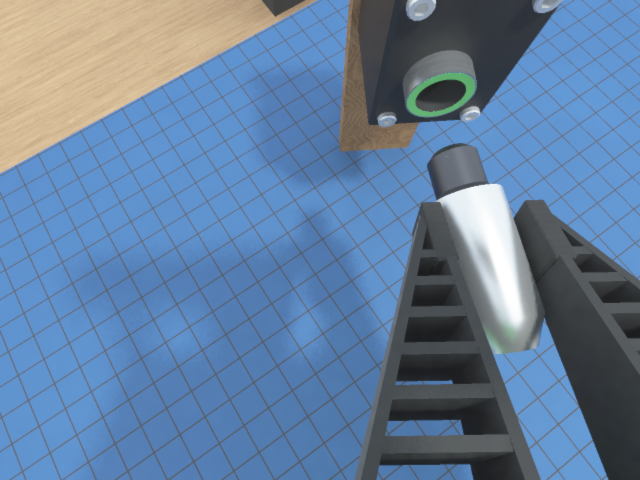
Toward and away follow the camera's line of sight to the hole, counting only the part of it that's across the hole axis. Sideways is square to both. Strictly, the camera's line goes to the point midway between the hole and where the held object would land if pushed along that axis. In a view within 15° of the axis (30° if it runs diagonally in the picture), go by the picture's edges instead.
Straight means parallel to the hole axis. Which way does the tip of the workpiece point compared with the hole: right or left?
Left

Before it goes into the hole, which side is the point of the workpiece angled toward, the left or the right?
It's angled toward the left.

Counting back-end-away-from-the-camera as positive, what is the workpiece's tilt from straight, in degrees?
3.5 degrees
